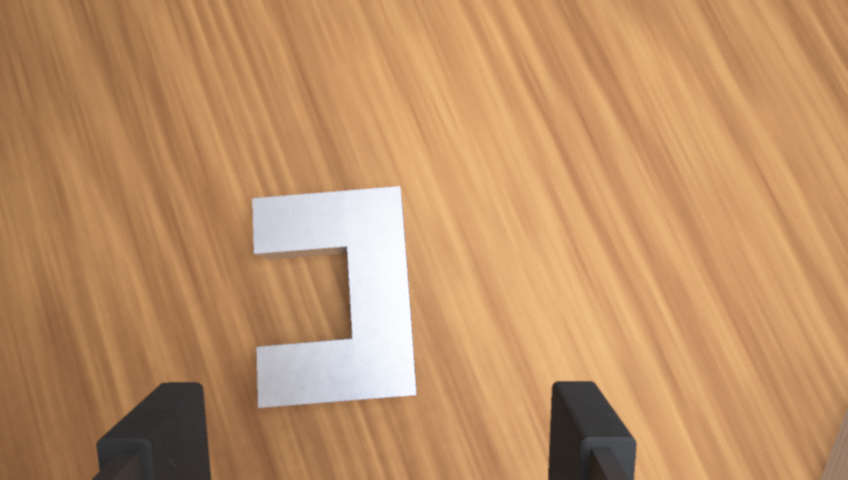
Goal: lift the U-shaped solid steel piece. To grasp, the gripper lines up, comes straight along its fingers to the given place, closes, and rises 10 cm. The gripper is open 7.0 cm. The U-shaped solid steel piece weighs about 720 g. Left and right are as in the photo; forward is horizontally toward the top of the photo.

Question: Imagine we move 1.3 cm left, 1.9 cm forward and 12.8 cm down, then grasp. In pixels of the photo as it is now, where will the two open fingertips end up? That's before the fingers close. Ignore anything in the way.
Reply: (298, 334) and (452, 333)

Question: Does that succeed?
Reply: No
